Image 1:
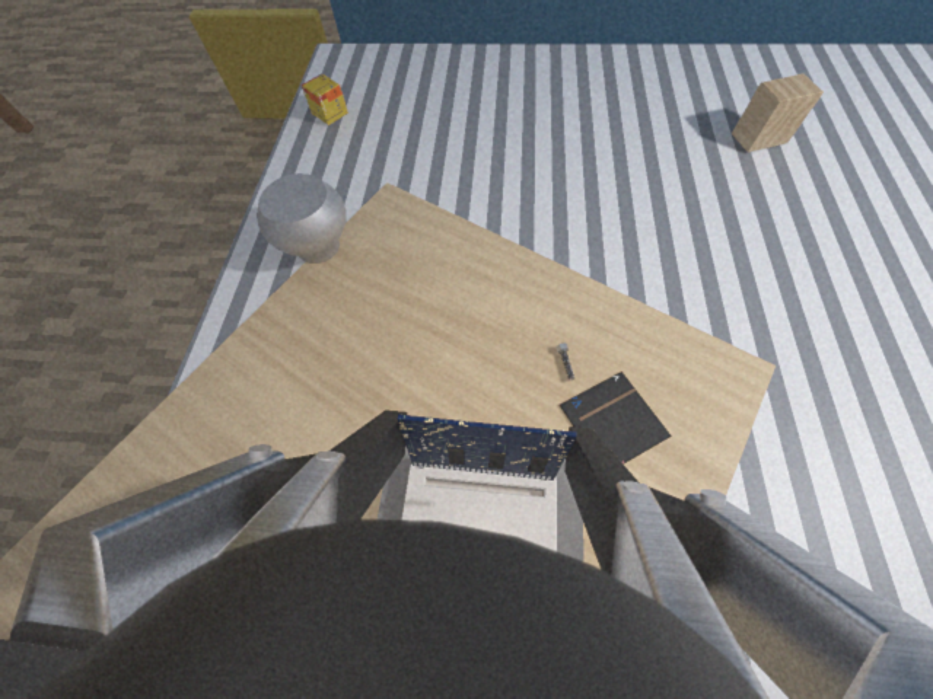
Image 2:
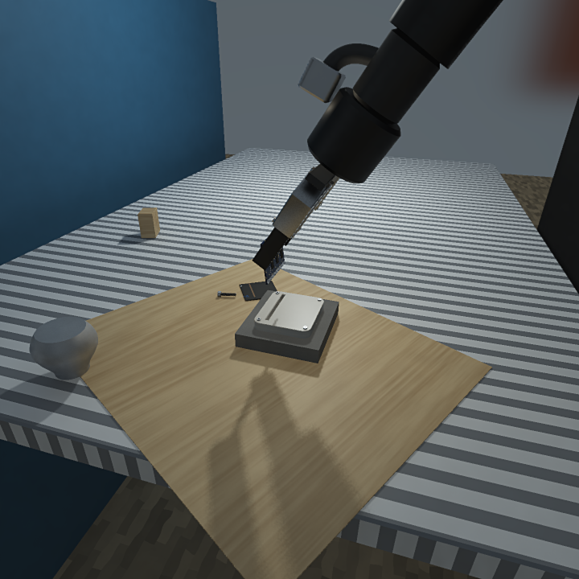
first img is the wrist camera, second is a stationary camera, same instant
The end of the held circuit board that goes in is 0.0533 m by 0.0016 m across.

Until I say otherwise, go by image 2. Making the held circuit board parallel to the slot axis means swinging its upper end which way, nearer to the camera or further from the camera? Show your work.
If it were straight, the held circuit board would be seen about 64° from end-on
It's seen about 67° from end-on
Its upper end leans 67 - 64 = 3° further from the camera, so its leading end points nearer to the camera
Final answer: nearer
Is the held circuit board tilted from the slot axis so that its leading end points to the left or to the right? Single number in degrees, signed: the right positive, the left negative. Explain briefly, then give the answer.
Leading end at (276, 273)
10 mm back along its center line: (274, 264)
If it were straight, that would be at (275, 264)
The difference has a component of 1.1 px to the left
At about 0.99 px/mm, that's 1.1 / 0.99 = 1.1 mm
Its upper end leans asin(1.1 / 10) = 6° that way, so its leading end points to the right
Final answer: 6
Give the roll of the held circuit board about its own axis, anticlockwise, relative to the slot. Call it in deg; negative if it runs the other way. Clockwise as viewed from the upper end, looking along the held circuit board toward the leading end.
0
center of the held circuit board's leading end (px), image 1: (482, 471)
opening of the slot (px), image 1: (483, 486)
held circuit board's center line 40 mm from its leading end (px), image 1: (485, 427)
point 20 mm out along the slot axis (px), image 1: (483, 478)
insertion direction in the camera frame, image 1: [0.04, 0.46, 0.89]
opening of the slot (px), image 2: (275, 306)
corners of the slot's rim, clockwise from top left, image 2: (282, 294), (285, 294), (268, 319), (265, 319)
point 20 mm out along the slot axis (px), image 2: (275, 289)
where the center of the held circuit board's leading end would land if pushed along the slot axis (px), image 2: (276, 306)
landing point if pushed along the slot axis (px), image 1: (482, 488)
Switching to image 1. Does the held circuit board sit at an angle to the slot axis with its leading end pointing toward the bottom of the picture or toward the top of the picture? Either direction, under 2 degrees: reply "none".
down
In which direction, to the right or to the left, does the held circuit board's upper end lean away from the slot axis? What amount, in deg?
right, 2 degrees
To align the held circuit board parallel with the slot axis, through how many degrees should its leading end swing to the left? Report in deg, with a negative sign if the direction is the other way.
-2
